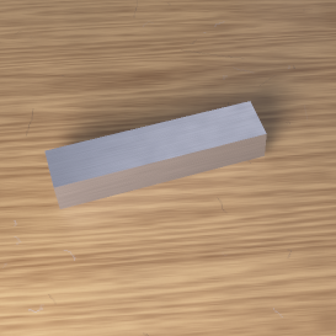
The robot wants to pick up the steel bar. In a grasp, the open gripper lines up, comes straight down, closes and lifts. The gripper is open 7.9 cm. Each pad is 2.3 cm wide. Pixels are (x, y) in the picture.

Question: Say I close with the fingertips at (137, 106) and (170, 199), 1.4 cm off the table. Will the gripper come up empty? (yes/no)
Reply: no
